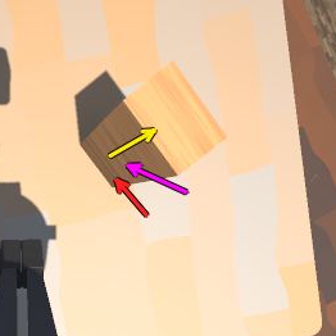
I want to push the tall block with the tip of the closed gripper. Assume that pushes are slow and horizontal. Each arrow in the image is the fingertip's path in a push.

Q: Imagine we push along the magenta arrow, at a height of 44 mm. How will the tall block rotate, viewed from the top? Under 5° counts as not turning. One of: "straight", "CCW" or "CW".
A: CW
